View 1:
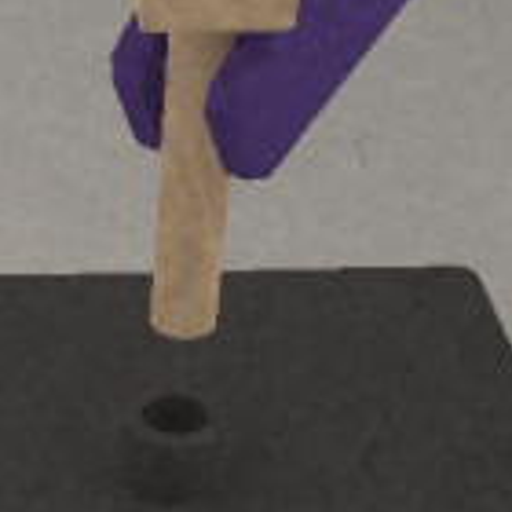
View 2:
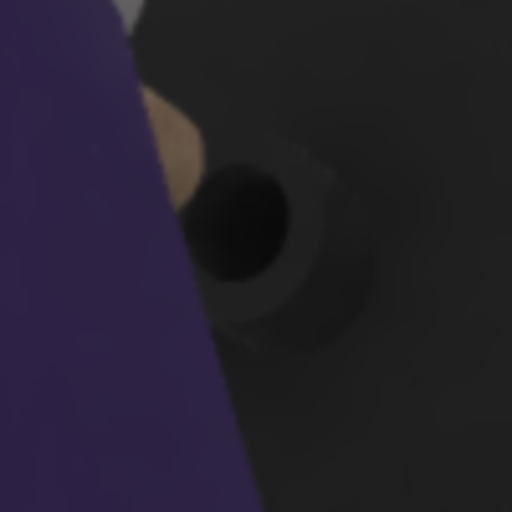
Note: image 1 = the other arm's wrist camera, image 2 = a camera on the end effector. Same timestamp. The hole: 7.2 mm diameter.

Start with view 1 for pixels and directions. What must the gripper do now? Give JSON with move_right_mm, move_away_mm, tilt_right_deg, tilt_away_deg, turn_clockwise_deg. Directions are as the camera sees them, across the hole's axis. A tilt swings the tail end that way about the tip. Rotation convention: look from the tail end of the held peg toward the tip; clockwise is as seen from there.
{"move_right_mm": -0.1, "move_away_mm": -0.1, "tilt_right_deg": 0, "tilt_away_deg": 0, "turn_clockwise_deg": 0}
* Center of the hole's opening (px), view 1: (176, 414)
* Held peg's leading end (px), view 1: (183, 320)
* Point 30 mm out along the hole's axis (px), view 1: (194, 153)
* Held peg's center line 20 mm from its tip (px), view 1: (197, 138)
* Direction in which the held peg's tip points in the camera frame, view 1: [0.00, 0.76, 0.65]
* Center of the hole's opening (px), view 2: (236, 222)
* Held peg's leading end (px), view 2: (152, 163)
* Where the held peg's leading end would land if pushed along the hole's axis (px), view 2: (237, 223)
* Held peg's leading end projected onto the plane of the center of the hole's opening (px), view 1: (176, 414)
